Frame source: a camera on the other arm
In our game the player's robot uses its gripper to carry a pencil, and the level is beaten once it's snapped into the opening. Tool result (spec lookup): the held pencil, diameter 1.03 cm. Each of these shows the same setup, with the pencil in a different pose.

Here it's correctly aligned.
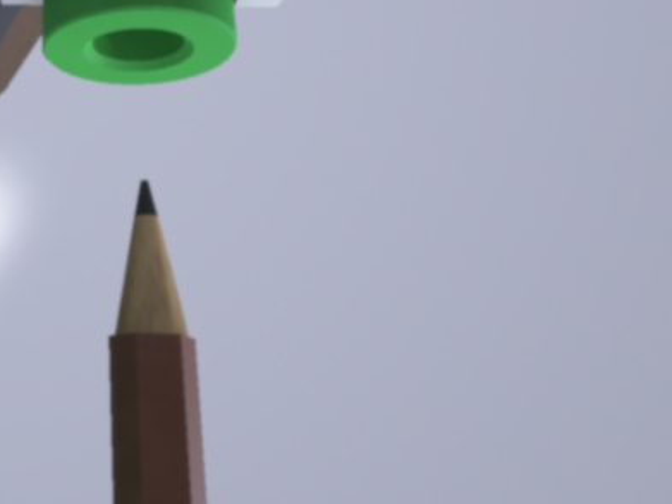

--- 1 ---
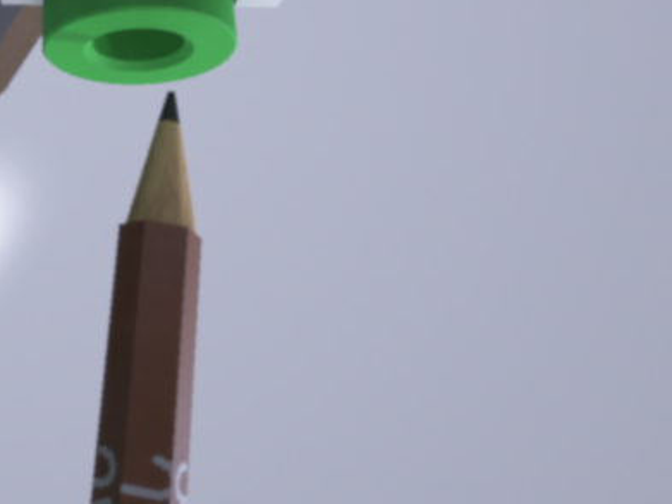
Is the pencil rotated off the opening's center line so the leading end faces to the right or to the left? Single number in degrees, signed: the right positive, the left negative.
8
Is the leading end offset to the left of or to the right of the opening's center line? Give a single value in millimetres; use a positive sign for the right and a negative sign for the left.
4.1

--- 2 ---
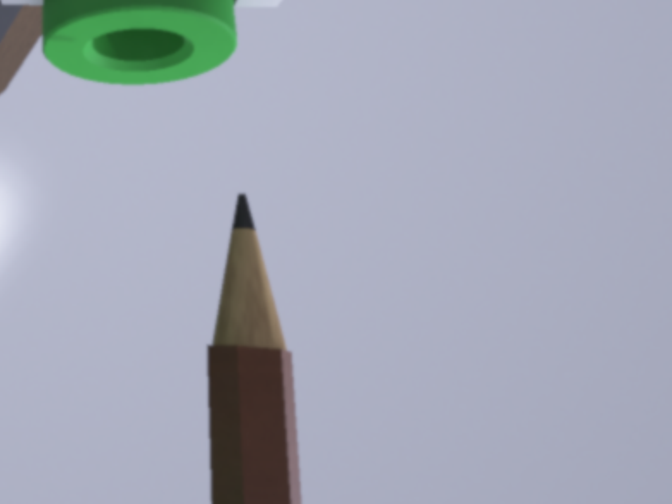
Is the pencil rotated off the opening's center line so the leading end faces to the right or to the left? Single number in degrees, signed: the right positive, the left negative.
3
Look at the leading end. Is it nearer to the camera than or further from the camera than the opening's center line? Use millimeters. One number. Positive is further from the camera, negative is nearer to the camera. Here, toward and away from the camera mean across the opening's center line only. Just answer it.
5.9
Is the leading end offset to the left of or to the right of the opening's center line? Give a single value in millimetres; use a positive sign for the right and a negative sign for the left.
12.2

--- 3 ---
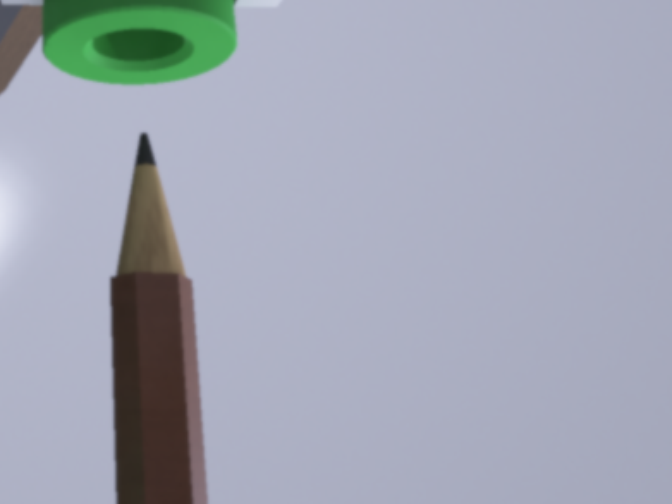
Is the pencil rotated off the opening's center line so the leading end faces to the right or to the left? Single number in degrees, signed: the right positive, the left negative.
0
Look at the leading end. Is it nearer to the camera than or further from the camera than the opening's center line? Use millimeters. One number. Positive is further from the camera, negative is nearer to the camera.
2.5
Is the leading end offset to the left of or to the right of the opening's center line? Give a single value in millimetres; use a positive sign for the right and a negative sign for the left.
0.2

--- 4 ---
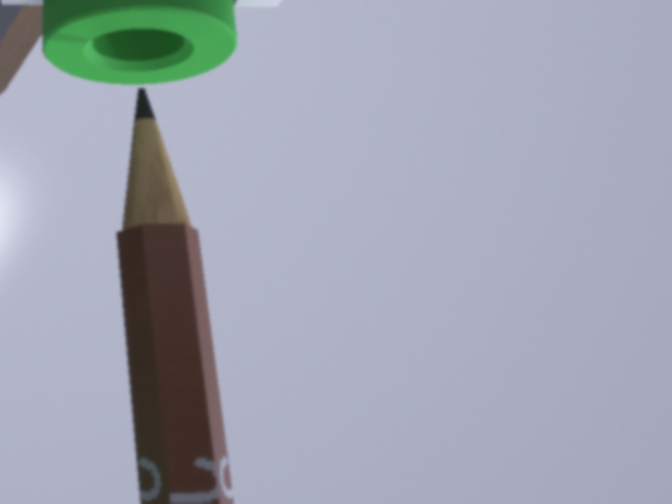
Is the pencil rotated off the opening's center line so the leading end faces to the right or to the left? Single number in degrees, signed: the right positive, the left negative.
-3
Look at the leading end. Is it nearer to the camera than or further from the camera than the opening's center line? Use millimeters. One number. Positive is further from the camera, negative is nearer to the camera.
-0.8
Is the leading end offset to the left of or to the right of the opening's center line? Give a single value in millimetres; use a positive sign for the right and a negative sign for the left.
0.2
